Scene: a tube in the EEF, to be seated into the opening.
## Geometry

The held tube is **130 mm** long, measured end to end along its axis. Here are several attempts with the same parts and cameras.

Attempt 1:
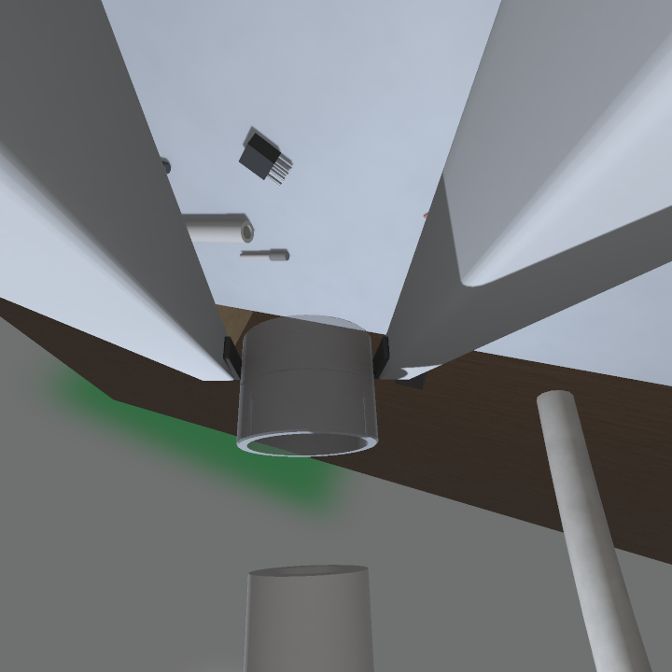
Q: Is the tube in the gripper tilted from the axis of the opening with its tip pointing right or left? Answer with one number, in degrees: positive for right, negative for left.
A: 0
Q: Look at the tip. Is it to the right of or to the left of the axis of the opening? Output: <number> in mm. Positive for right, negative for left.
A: 0
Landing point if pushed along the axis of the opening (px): x=308, y=445
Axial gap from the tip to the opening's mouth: 25 mm

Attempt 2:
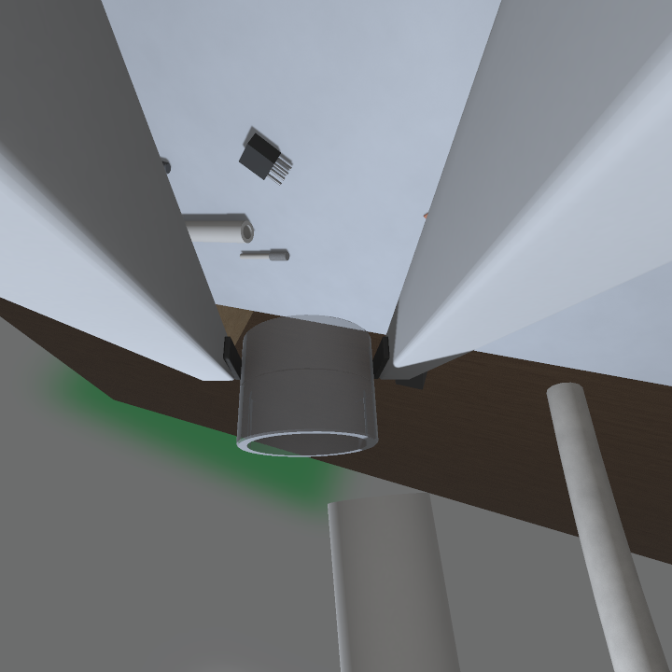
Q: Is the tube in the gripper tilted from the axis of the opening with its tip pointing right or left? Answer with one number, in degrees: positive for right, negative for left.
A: -3
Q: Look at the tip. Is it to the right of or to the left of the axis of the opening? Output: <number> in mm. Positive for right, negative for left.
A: 16
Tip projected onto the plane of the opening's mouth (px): x=374, y=450
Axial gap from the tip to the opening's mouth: 12 mm

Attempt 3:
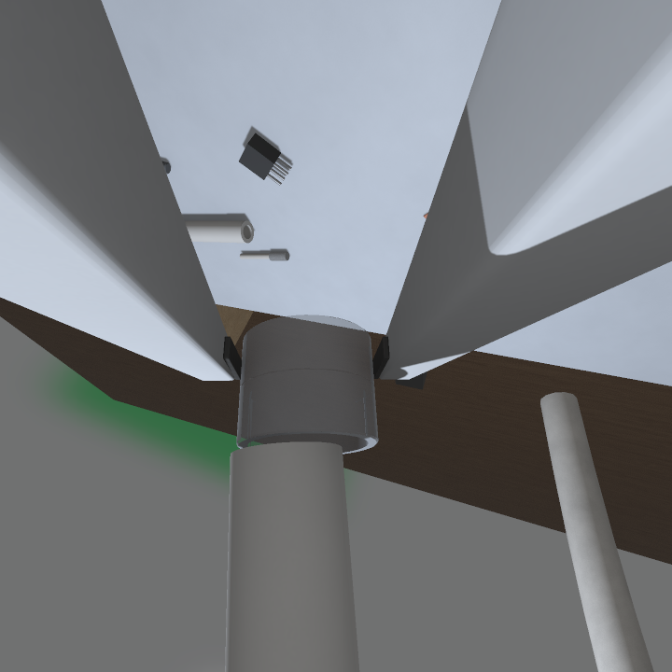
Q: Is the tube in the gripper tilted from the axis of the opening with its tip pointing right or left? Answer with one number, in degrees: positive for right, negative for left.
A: -2
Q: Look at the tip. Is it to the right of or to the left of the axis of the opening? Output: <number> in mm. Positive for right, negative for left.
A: -5
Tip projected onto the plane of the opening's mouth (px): x=287, y=444
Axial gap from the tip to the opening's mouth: 2 mm

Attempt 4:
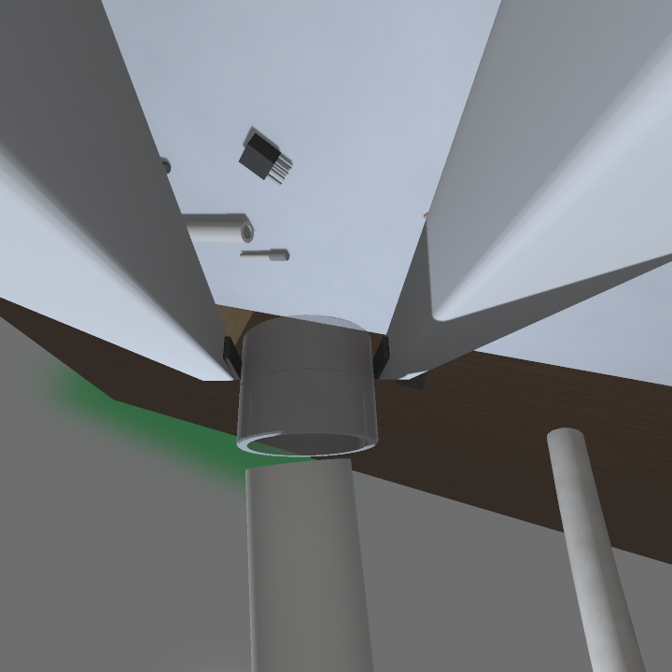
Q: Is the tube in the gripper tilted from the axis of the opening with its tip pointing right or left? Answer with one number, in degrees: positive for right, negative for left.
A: -4
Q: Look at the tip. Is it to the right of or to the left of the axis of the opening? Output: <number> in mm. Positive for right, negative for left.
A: -2
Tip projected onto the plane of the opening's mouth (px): x=298, y=448
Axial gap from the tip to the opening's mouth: 4 mm

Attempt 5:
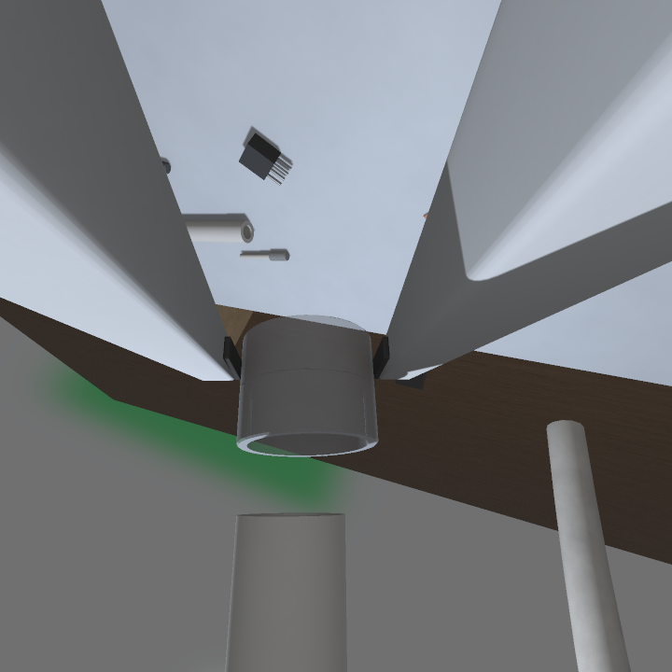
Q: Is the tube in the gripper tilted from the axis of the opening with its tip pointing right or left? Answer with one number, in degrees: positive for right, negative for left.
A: 1
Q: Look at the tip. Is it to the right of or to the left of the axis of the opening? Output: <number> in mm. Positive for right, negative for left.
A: -4
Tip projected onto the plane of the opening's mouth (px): x=292, y=450
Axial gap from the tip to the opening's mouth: 14 mm

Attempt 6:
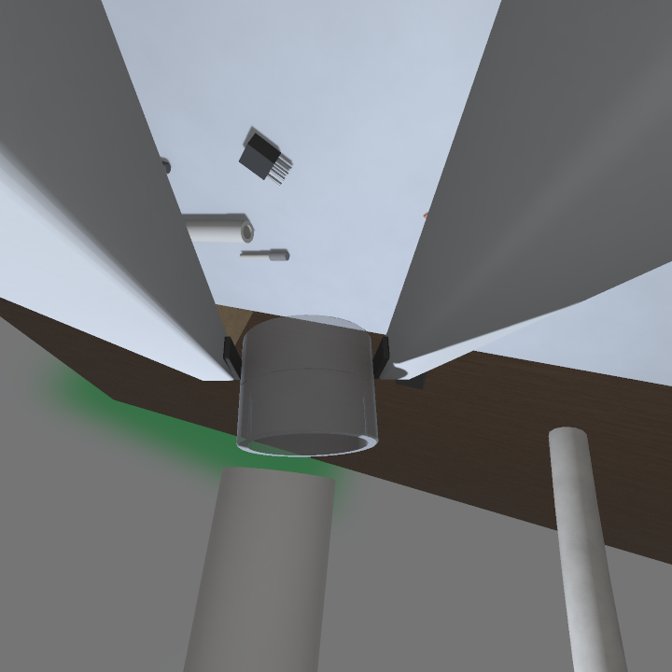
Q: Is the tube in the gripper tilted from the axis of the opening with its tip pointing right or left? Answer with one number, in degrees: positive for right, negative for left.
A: 7
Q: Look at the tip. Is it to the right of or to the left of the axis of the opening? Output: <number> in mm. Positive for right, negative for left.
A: -6
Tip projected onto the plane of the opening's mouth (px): x=280, y=444
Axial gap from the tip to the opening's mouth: 7 mm
